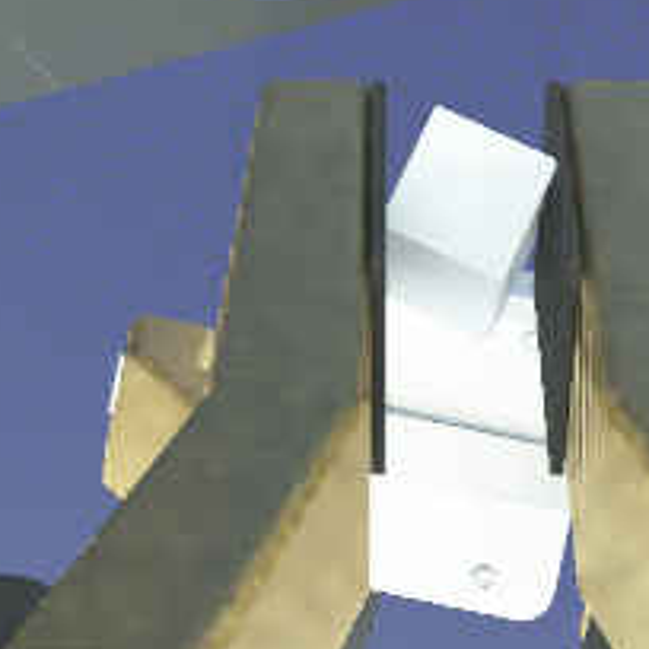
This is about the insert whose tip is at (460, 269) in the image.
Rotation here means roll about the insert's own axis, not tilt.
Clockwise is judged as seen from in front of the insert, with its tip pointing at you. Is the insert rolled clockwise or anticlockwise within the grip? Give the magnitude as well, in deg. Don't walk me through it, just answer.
25° anticlockwise
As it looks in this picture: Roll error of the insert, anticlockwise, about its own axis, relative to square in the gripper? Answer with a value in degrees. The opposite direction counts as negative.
-25
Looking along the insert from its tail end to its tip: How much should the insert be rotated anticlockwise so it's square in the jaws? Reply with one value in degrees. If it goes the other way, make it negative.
25
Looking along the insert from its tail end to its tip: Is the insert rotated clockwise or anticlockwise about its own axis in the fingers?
Clockwise
